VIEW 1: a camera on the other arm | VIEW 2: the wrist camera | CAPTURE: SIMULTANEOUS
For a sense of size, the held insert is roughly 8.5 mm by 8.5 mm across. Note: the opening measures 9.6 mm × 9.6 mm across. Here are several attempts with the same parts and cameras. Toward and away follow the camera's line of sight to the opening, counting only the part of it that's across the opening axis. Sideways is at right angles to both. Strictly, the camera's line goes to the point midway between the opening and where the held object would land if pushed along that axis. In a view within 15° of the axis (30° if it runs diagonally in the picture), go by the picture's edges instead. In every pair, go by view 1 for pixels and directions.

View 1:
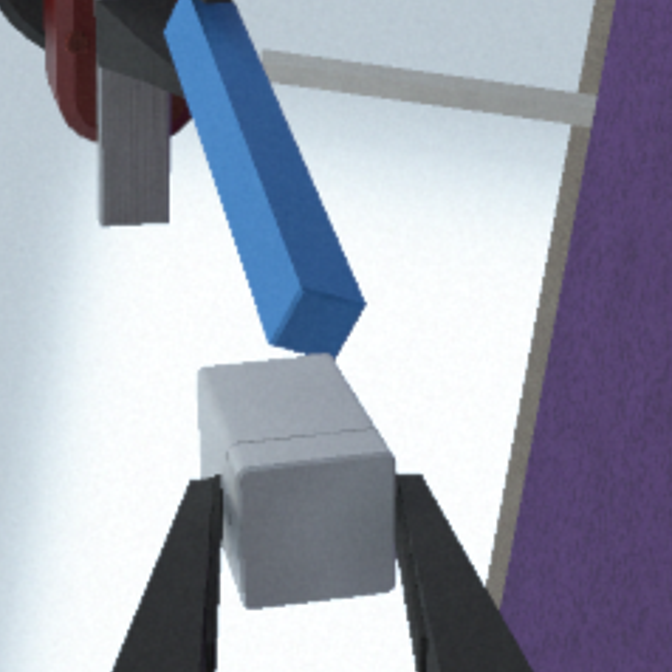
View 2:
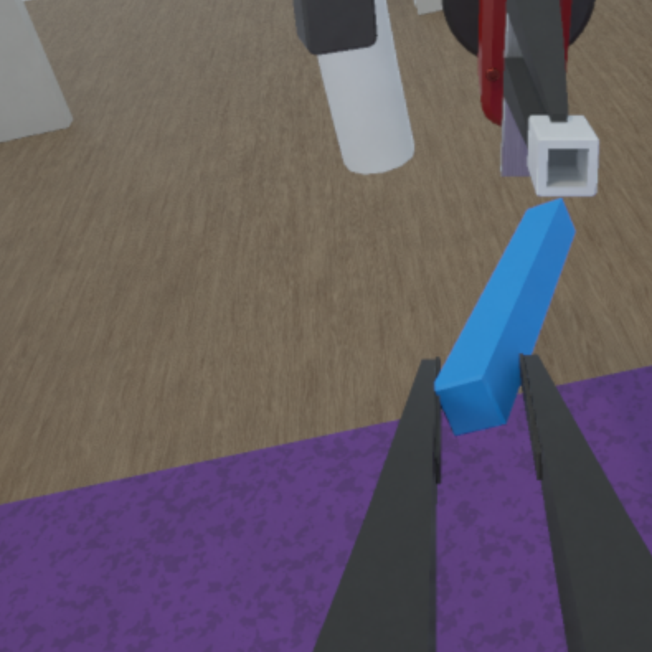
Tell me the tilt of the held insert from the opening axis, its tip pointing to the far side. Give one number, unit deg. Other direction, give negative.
+13.4
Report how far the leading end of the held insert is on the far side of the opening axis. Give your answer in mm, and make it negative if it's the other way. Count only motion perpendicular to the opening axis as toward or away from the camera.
-1
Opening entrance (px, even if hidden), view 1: (266, 422)

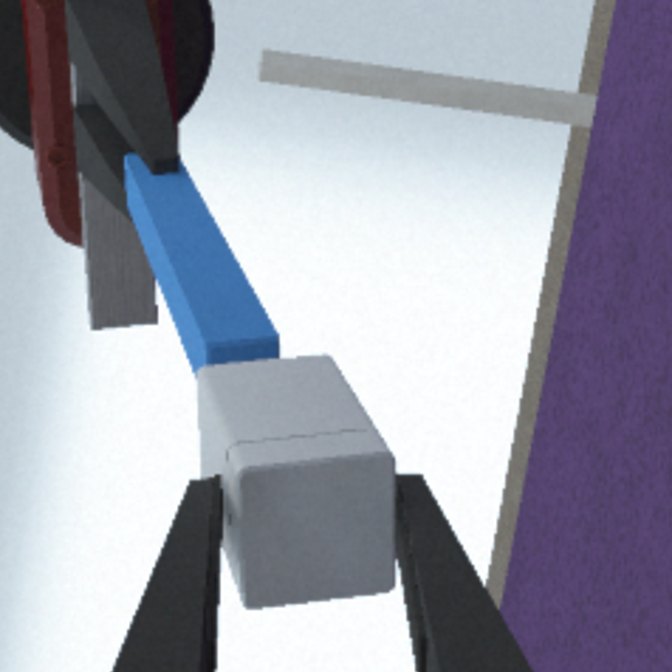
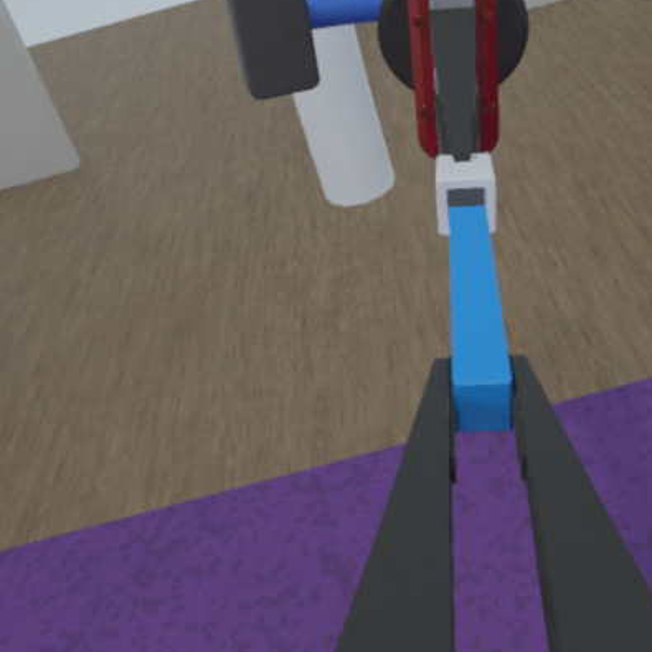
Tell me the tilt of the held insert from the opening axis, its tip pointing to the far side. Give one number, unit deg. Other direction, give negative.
0.0
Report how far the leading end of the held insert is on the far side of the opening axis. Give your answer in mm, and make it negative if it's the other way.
0
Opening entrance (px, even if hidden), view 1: (266, 422)

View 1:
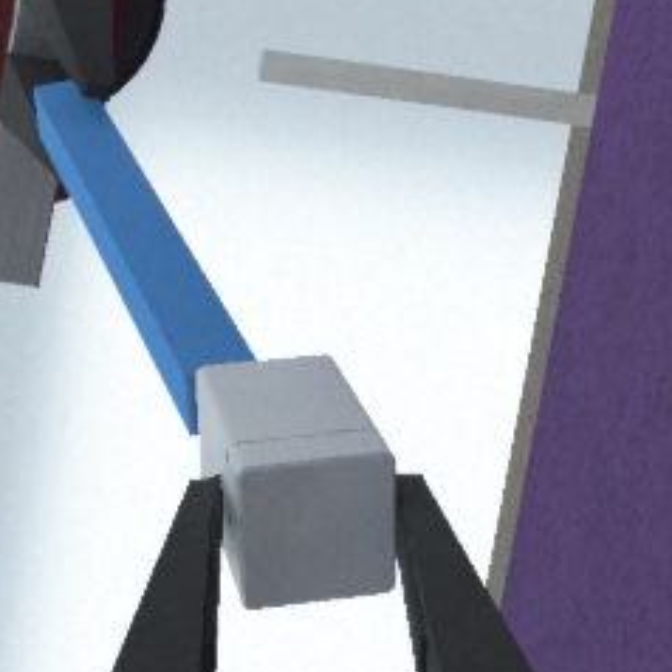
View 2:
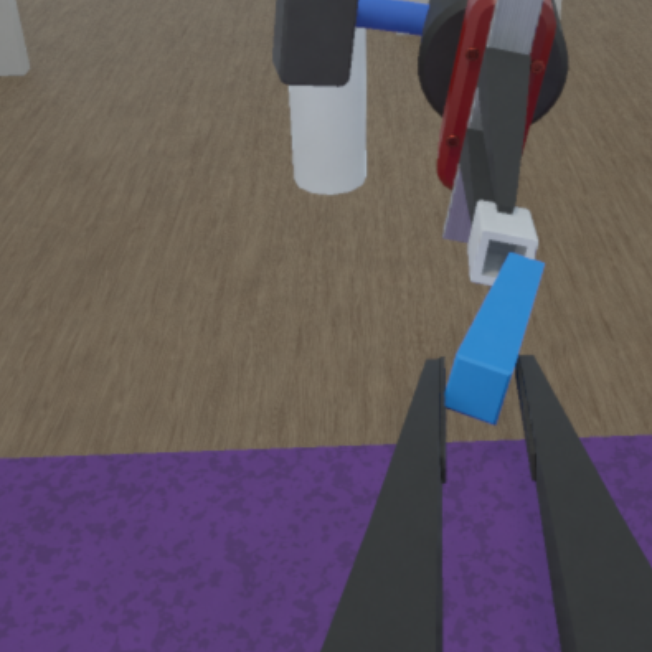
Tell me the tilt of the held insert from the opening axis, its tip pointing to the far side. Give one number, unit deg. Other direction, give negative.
+13.4
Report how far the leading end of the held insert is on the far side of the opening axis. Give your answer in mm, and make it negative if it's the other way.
+2
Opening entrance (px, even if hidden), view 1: (266, 422)

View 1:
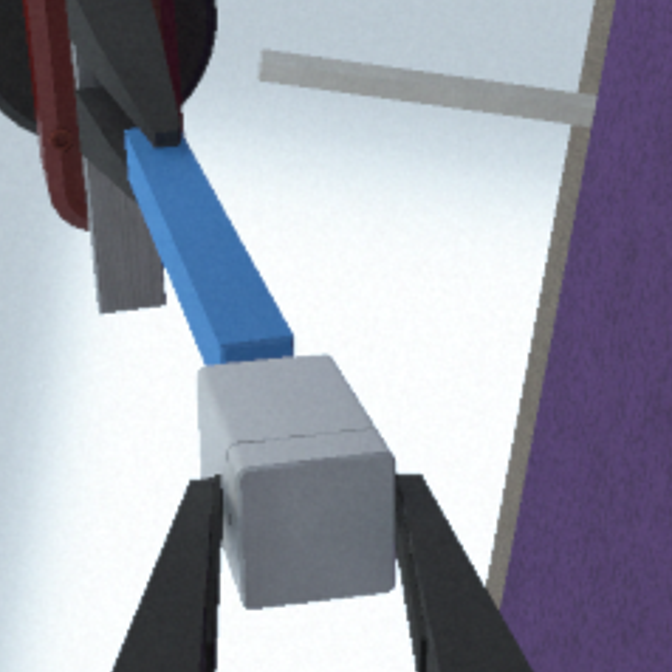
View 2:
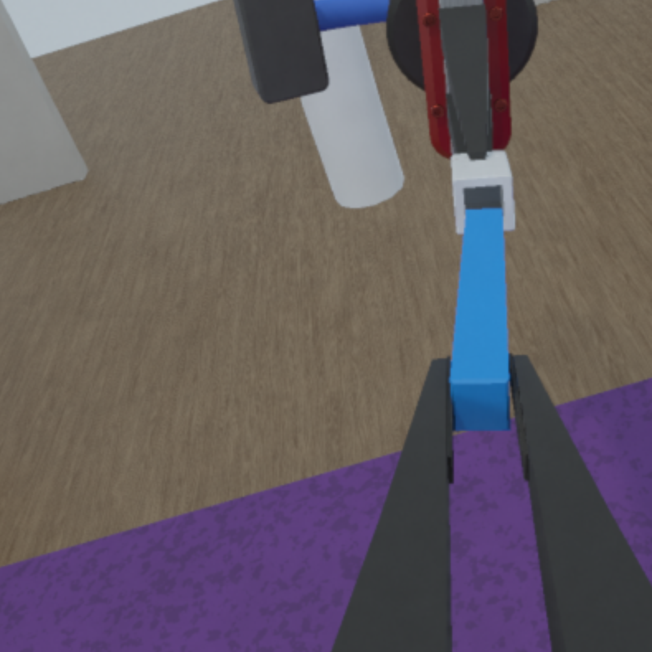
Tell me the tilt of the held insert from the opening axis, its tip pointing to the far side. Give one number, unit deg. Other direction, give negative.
+3.0
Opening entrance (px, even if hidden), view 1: (266, 422)

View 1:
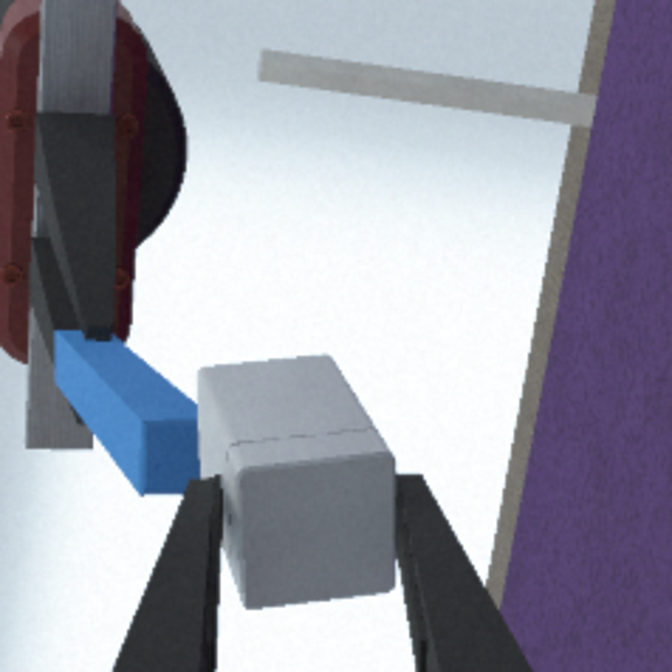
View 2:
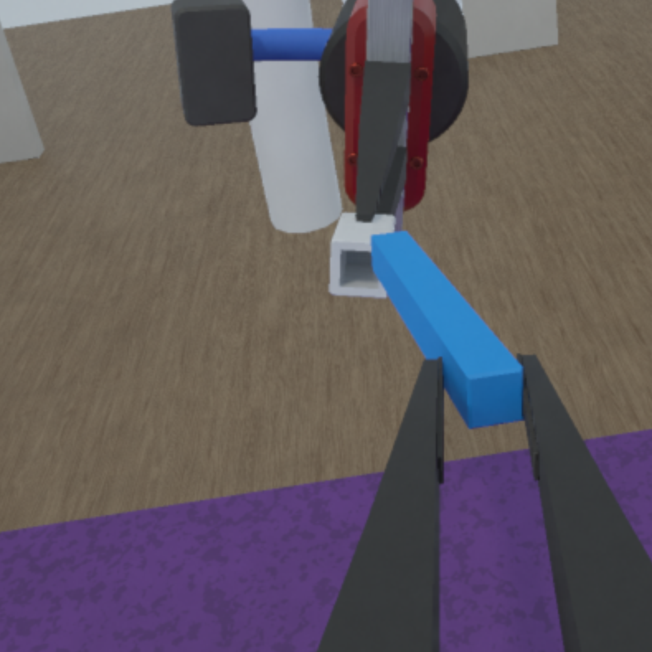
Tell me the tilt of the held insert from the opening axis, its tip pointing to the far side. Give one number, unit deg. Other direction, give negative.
-12.1
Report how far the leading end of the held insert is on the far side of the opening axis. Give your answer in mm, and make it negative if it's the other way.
+5
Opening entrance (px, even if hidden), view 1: (266, 422)

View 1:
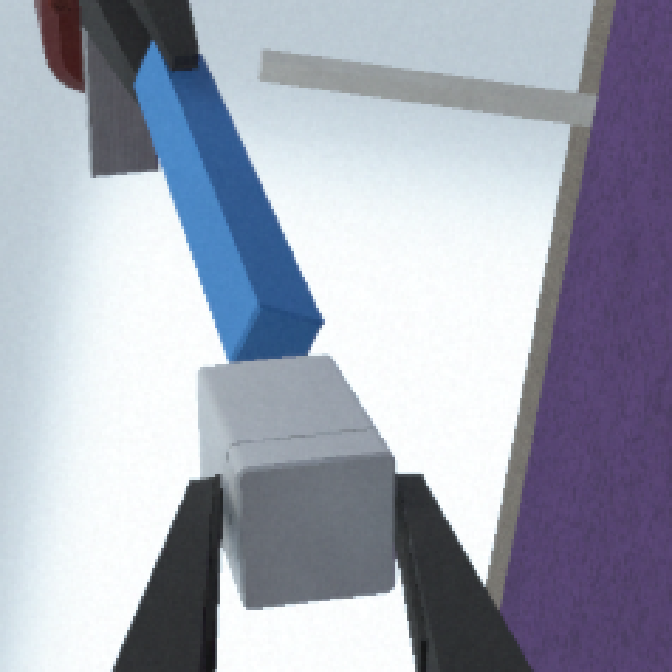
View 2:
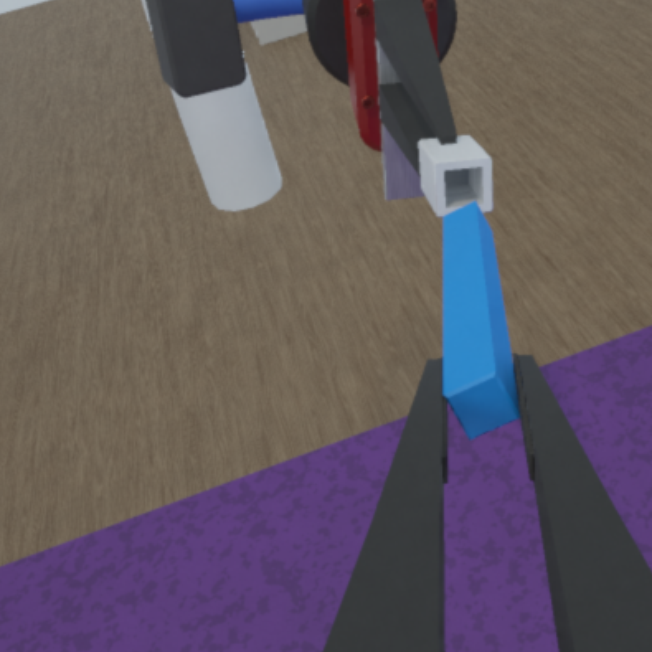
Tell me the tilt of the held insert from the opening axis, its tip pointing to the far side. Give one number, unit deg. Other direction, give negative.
+9.7
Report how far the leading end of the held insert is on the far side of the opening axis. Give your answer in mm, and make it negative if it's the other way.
-1
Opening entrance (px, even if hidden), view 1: (266, 422)
